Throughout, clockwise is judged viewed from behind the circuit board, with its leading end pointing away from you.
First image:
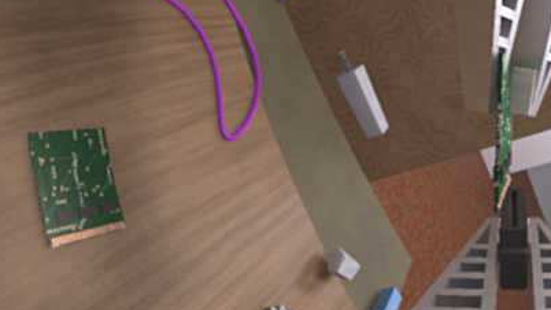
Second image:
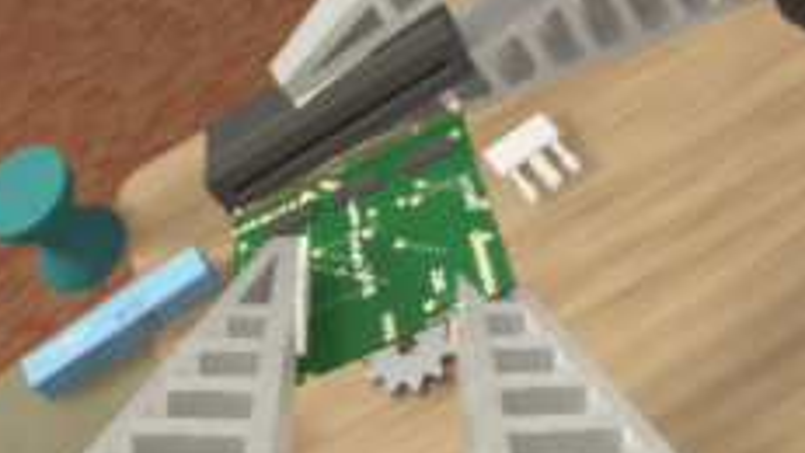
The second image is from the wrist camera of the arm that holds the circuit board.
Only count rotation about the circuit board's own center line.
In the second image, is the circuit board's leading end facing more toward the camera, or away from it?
away
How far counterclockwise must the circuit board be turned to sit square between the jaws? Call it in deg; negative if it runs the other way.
-27
